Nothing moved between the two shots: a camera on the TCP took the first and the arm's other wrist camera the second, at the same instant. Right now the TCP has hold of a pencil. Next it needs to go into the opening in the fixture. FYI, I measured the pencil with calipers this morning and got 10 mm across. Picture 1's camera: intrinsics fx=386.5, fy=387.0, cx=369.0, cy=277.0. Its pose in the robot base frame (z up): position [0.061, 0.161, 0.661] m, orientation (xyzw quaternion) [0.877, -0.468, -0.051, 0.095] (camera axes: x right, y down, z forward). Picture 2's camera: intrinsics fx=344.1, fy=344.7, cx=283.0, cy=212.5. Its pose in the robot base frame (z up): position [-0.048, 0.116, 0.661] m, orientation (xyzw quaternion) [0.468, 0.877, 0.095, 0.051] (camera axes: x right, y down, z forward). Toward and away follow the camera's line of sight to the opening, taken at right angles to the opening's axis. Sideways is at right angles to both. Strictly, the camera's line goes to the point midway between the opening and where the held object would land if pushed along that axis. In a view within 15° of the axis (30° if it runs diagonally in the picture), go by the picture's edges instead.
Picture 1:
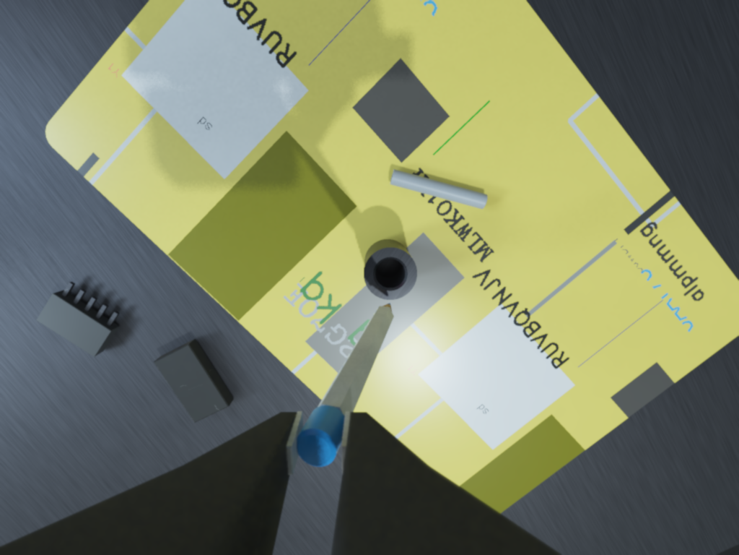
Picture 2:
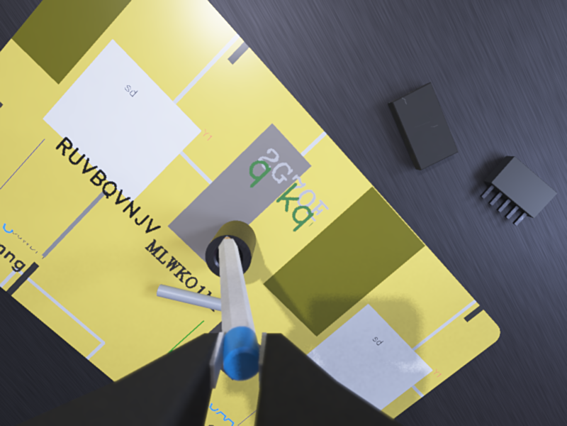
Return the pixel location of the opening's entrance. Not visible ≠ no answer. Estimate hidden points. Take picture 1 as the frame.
[390, 274]

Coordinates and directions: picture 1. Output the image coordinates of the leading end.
[389, 303]

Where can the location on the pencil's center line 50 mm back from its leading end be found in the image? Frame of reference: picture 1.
[372, 337]

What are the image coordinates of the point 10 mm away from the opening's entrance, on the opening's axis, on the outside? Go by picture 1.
[391, 278]

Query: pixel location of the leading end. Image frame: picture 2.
[226, 236]

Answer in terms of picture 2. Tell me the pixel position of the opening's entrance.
[228, 257]

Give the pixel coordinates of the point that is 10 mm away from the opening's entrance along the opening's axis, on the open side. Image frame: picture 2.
[225, 263]

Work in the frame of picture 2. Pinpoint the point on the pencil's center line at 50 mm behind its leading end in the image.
[230, 266]

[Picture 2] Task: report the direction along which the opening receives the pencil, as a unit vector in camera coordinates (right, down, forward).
[0.00, -0.21, 0.98]

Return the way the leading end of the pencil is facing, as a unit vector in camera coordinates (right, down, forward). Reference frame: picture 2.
[-0.19, -0.21, 0.96]

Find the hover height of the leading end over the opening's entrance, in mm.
5.8 mm

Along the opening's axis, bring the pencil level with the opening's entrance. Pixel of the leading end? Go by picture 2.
[228, 234]

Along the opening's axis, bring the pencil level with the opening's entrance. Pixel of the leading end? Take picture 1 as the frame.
[389, 300]

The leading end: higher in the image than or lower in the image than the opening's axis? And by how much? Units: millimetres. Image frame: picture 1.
Lower, 15.0 mm

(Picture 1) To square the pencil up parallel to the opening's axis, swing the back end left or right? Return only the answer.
Right

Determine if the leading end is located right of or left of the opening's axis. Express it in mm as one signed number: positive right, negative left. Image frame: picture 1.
-0.6

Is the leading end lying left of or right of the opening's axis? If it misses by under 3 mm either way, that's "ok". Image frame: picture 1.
ok
